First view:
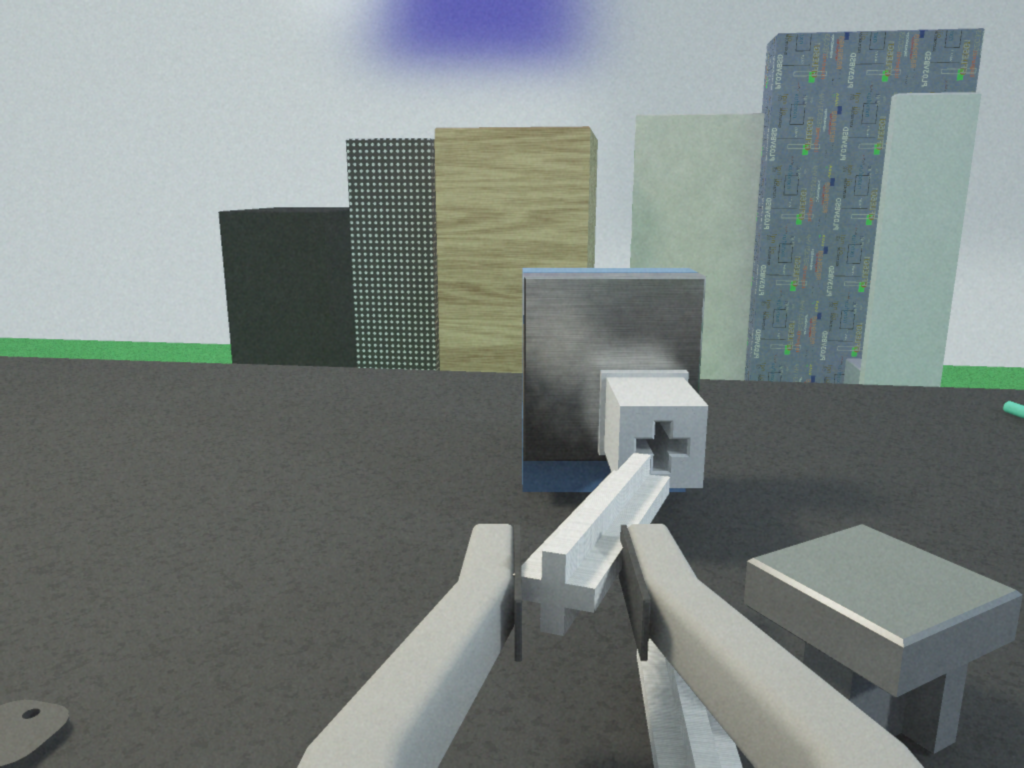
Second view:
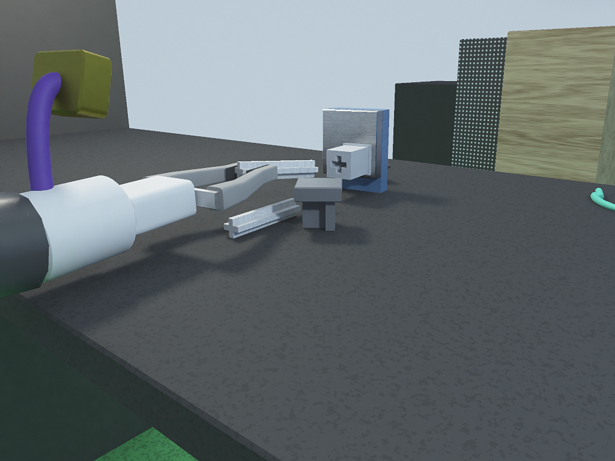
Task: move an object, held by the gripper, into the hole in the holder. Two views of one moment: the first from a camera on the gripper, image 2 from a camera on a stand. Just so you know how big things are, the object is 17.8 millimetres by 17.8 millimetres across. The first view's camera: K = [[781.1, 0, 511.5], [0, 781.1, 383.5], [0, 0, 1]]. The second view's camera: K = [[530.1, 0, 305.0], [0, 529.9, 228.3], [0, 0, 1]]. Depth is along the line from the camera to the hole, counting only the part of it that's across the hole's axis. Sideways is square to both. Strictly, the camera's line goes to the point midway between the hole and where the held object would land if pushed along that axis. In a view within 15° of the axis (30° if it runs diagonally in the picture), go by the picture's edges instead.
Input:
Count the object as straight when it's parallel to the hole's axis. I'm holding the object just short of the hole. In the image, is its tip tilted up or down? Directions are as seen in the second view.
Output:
Down

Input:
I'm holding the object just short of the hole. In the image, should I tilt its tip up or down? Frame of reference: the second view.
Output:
Up

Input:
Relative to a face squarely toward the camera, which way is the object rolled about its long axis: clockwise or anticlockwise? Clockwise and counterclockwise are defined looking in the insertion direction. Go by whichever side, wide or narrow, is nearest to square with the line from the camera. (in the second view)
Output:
clockwise

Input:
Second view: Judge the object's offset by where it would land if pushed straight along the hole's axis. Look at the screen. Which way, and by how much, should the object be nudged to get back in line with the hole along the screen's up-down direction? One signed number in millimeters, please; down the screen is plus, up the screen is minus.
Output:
+4 mm

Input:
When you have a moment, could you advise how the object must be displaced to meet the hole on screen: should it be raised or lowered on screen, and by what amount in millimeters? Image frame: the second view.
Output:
Lowered, 4 mm

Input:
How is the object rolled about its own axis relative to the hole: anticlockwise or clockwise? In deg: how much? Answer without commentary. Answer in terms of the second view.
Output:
0.0°

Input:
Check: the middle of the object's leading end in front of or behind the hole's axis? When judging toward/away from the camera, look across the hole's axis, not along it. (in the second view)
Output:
behind

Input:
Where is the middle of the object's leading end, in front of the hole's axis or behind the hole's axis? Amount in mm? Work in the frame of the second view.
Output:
behind, 12 mm

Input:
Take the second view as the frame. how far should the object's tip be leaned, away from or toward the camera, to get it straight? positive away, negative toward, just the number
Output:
+18.0°
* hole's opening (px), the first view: (662, 447)
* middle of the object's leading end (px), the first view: (640, 481)
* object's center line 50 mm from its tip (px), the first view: (601, 531)
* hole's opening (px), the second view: (338, 164)
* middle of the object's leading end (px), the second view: (313, 168)
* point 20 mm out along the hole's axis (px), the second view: (329, 167)
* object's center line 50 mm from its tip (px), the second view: (273, 170)
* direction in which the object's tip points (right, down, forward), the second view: [0.81, -0.09, 0.58]
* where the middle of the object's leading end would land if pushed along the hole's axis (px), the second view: (328, 164)
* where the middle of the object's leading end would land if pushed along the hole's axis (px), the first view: (626, 448)

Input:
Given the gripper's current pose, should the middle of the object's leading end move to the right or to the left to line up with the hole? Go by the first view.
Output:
right

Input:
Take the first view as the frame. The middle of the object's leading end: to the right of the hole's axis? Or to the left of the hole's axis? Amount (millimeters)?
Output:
left, 11 mm

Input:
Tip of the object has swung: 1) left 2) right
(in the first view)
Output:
2

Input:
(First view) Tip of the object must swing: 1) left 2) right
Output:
1
